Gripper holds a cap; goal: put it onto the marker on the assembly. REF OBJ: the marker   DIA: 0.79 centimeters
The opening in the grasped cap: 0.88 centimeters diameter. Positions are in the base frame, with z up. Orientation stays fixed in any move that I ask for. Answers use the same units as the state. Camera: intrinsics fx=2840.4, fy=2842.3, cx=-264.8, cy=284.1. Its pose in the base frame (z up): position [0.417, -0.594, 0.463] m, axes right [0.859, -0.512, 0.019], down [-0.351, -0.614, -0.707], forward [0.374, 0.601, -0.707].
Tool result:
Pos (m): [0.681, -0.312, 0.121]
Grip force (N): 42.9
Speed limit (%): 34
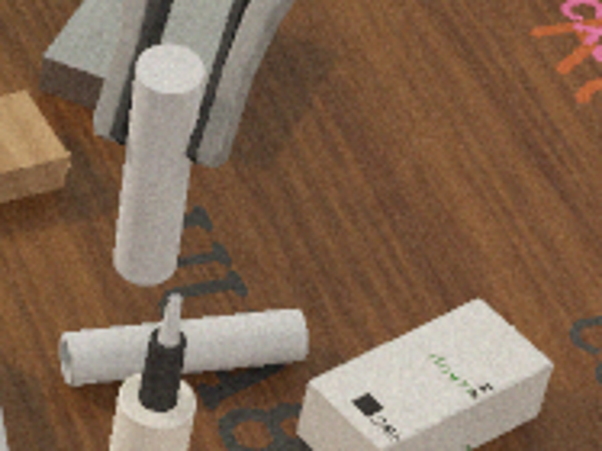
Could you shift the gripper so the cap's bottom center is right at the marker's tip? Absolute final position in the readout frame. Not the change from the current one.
[0.684, -0.319, 0.116]
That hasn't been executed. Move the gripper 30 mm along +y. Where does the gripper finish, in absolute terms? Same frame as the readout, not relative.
[0.681, -0.282, 0.121]
